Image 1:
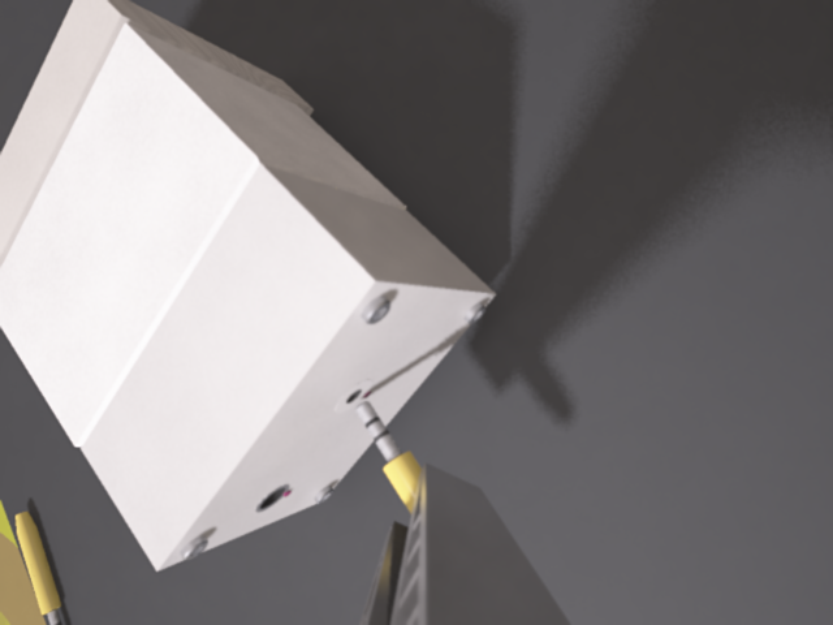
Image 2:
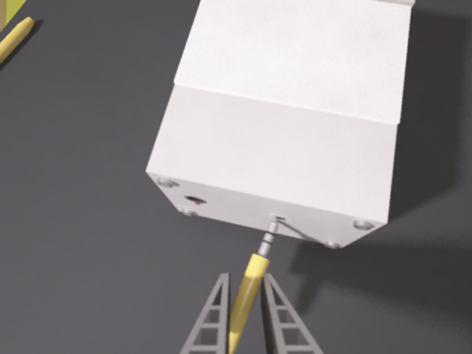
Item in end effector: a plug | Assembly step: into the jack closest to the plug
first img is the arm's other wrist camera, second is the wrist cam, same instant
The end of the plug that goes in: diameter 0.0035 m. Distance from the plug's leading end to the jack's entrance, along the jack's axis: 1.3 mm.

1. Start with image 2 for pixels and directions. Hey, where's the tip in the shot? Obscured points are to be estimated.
(274, 222)

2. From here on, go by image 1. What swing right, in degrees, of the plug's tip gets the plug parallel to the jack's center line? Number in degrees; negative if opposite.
-8

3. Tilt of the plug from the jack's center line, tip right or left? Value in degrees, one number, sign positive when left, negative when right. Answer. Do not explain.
-8

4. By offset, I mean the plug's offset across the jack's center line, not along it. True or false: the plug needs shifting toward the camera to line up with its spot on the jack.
True

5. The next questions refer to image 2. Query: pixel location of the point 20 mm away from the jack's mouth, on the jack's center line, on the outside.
(269, 273)

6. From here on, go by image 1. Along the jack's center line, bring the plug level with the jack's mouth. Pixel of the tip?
(357, 400)

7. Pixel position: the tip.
(361, 404)

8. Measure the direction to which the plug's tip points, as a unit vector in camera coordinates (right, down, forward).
[-0.55, -0.78, 0.30]

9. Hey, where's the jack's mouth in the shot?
(353, 396)

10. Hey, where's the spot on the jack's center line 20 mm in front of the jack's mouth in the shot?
(416, 468)

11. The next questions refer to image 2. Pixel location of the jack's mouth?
(280, 218)

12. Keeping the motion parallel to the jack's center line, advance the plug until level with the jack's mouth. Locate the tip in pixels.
(275, 219)

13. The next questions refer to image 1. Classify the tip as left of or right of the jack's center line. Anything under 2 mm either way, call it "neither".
neither
